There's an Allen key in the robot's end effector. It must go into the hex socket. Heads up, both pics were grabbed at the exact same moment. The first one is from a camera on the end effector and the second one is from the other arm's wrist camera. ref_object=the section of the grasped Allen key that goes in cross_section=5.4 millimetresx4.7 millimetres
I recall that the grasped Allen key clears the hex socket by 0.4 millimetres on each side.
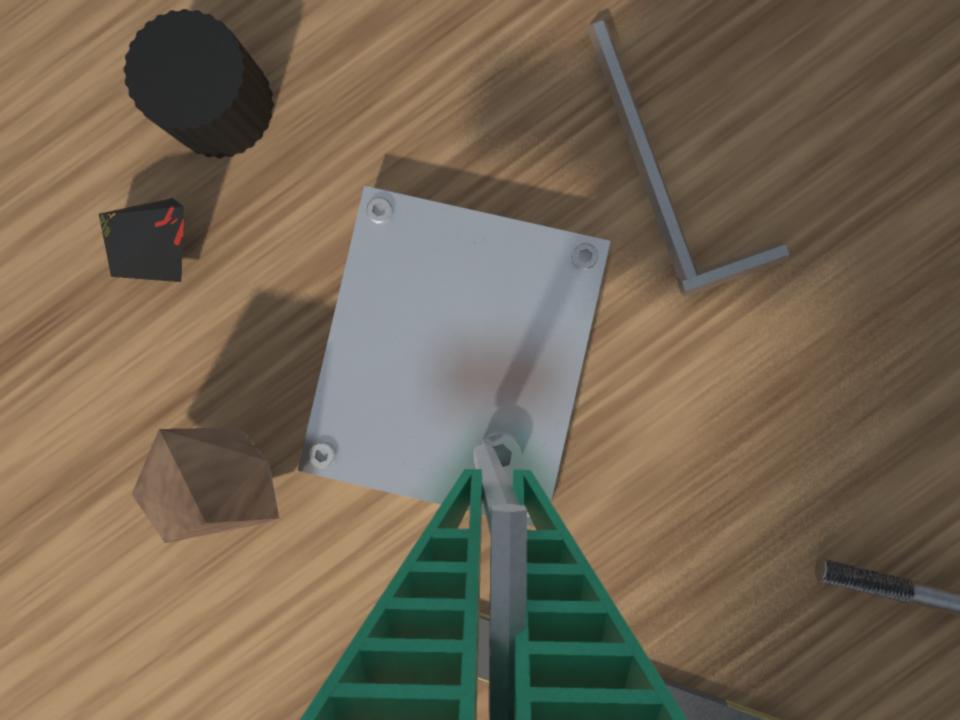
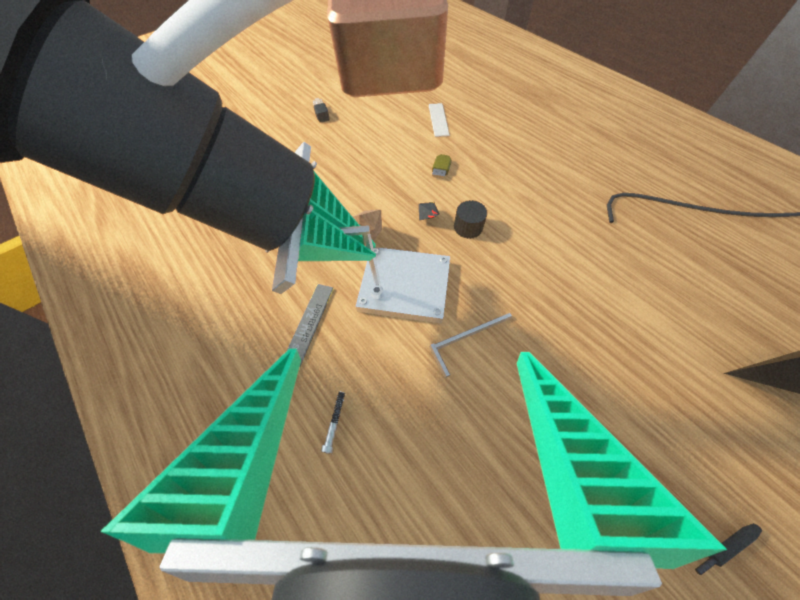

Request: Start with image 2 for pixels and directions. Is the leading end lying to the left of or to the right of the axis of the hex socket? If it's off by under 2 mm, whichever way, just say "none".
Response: none
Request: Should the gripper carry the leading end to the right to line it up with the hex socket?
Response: no
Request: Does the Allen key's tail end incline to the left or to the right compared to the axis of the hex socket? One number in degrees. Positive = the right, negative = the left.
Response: -2
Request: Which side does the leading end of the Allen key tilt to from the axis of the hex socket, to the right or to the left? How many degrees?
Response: right, 2 degrees
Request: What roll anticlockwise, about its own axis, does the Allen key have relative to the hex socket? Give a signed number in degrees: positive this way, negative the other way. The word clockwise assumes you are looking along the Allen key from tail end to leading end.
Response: 12
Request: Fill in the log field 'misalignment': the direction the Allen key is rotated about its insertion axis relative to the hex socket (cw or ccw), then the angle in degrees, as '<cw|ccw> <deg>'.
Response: ccw 12
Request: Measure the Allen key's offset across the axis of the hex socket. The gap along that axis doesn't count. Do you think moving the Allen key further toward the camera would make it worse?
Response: No
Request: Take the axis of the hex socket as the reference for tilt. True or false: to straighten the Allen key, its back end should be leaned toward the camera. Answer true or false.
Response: false
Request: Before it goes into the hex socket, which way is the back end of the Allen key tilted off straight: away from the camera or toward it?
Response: The back end is tilted 4° toward the camera.
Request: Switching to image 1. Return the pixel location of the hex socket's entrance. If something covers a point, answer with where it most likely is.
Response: x=499, y=456
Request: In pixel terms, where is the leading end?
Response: x=483, y=453
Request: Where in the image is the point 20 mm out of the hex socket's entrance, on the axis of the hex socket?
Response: x=499, y=466
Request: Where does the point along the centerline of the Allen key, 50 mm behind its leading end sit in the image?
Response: x=497, y=494
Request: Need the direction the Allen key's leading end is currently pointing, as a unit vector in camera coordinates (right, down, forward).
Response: [-0.04, -0.01, 1.00]
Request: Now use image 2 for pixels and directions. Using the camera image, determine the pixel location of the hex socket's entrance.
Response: x=376, y=289
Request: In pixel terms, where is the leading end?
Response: x=377, y=283
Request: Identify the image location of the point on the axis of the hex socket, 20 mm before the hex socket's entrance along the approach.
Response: x=374, y=277
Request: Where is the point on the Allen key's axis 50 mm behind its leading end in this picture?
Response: x=369, y=250
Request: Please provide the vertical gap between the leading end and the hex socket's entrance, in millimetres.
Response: 4.6 mm
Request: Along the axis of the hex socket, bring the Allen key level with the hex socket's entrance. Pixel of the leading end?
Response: x=377, y=285
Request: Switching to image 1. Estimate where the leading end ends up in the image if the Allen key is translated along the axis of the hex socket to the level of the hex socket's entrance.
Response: x=484, y=451
